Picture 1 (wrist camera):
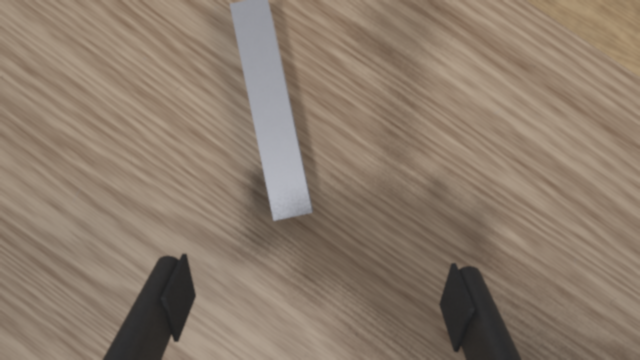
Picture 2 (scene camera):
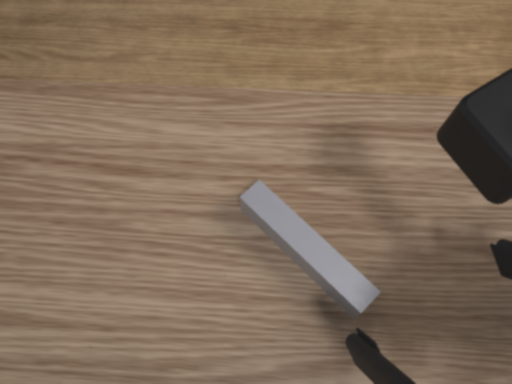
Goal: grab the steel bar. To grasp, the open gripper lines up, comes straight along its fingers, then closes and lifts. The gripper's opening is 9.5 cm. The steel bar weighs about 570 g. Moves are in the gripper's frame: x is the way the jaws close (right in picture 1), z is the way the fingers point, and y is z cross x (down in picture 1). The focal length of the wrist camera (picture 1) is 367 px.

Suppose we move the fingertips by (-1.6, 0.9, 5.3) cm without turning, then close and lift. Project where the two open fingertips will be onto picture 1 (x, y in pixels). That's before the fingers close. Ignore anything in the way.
(195, 209) and (381, 215)

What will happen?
The fingers miss it, and close on air.

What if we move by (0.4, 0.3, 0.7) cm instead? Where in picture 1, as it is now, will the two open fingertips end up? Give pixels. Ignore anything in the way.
(208, 268) and (448, 277)

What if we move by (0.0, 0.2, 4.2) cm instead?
(220, 212) and (420, 219)
